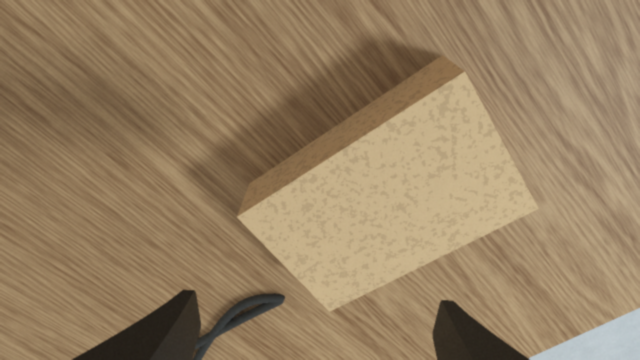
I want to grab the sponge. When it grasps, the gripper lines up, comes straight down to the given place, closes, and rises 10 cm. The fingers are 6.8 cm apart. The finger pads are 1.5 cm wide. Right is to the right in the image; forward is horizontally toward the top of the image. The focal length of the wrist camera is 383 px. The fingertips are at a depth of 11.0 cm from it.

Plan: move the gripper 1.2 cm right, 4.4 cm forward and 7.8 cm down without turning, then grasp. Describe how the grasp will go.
A finger hits the sponge on the way in.

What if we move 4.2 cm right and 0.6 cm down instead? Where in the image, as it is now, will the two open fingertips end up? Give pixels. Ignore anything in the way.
(343, 293) and (571, 303)

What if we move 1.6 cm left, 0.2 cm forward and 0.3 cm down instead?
(144, 294) and (378, 303)

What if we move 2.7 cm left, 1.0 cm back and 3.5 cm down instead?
(160, 255) and (339, 262)

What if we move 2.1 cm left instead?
(127, 306) and (363, 315)
